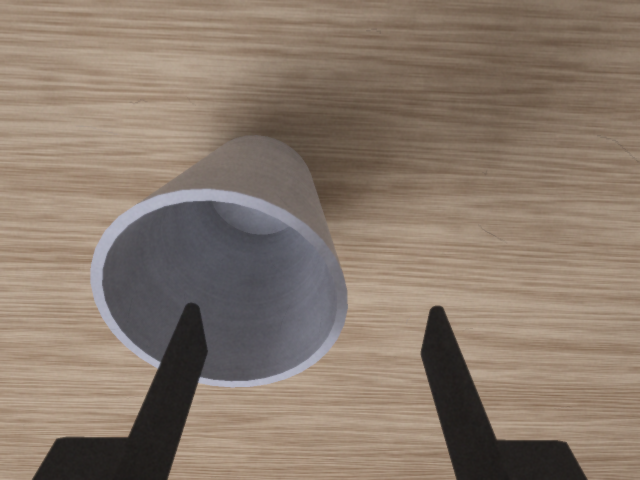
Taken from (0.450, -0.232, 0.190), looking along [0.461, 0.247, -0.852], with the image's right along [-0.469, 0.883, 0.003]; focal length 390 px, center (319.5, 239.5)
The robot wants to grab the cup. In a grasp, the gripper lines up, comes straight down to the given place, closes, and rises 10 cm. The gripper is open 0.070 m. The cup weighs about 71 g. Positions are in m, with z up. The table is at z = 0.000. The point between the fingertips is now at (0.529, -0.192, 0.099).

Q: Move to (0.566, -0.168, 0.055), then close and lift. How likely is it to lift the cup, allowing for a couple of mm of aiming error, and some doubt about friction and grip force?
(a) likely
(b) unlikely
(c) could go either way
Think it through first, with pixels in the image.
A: Open fingertips: (249, 328) and (397, 330)
Their height above the table: 0.055 m
Way in: a finger hits the cup at (225, 380).
Answer: b
